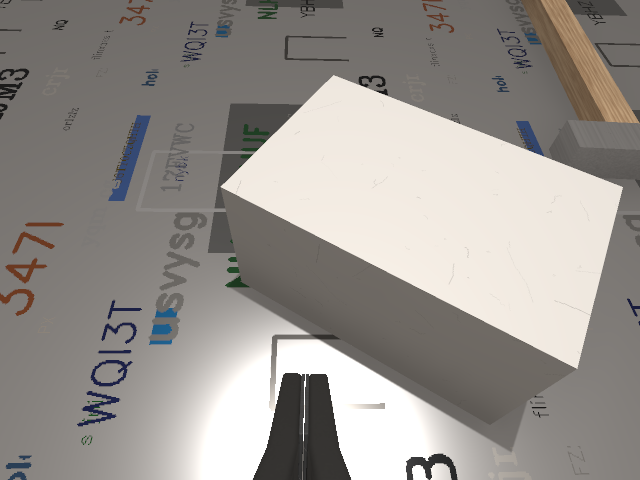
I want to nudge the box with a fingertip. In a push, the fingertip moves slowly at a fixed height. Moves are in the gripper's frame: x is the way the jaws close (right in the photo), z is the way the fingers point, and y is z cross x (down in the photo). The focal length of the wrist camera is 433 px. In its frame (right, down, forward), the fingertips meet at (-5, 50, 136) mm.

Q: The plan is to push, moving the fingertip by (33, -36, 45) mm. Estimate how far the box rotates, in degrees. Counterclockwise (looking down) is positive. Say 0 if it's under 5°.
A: 0

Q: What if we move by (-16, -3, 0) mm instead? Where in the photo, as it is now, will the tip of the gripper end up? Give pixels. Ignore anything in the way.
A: (254, 390)

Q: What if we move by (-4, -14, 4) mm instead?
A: (294, 353)

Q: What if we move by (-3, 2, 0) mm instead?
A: (293, 403)

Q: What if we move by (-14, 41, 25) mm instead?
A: (266, 447)
